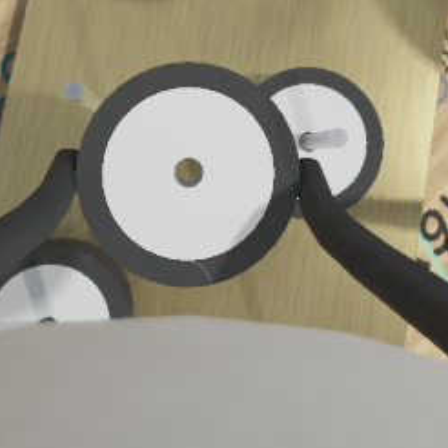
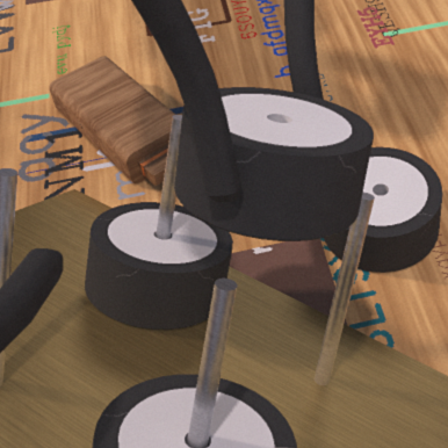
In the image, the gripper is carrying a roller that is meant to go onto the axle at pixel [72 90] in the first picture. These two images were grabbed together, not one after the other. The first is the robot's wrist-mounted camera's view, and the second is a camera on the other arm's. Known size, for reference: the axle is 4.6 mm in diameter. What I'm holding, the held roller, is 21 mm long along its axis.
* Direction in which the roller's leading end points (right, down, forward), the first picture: [-0.05, 0.11, 0.99]
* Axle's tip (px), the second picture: (366, 196)
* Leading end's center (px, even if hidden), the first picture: (188, 167)
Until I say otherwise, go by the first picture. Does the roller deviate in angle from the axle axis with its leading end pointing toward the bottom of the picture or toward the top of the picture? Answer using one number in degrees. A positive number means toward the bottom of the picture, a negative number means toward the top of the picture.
-2
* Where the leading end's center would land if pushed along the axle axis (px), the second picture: (264, 211)
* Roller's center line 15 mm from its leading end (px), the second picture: (276, 141)
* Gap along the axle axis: 4 mm
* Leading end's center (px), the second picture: (267, 198)
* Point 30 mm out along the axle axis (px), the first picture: (47, 75)
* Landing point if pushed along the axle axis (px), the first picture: (188, 167)
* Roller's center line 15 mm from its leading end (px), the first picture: (188, 171)
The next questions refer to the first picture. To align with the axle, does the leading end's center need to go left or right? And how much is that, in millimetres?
Left, 28 mm
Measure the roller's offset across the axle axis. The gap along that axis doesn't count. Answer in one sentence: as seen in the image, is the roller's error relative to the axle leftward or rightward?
Its error is rightward.
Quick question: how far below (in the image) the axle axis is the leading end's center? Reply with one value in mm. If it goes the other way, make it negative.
18
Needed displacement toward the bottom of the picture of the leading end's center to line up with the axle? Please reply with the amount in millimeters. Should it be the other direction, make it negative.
-18
